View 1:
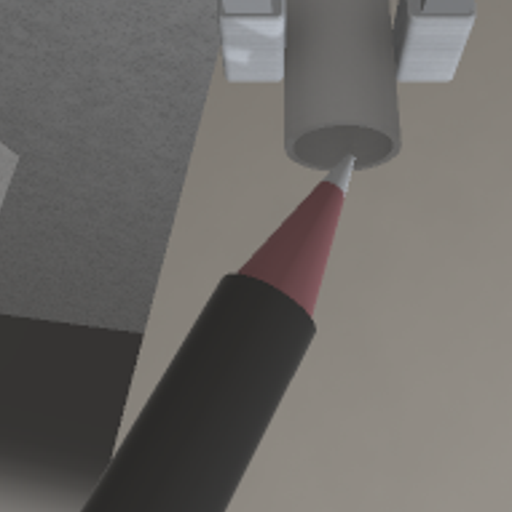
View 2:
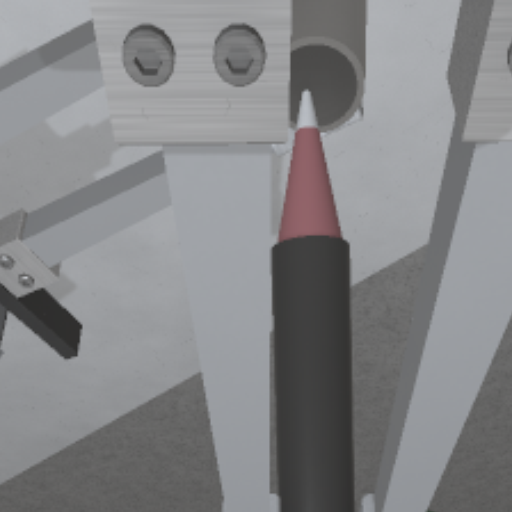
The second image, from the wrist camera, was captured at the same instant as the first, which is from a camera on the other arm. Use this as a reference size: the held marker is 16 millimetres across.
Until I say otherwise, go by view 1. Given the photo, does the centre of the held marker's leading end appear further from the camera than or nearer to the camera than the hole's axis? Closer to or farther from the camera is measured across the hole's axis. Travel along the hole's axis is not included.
nearer
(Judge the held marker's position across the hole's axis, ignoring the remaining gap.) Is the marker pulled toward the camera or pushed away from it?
pulled
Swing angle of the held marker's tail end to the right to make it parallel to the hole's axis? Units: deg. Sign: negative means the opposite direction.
26
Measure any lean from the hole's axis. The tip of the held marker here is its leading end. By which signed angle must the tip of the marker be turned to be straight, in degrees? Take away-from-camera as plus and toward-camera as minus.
-11°
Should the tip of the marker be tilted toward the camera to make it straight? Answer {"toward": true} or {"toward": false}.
{"toward": true}
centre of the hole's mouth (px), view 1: (342, 147)
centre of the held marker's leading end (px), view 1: (350, 156)
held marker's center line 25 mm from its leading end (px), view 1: (282, 279)
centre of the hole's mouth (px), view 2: (314, 88)
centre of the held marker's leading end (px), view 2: (306, 92)
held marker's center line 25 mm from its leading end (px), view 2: (309, 223)
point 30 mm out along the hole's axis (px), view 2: (307, 198)
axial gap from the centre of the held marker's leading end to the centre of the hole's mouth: 2.2 mm
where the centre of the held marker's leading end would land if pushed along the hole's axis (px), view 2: (306, 85)
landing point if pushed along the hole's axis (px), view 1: (350, 145)
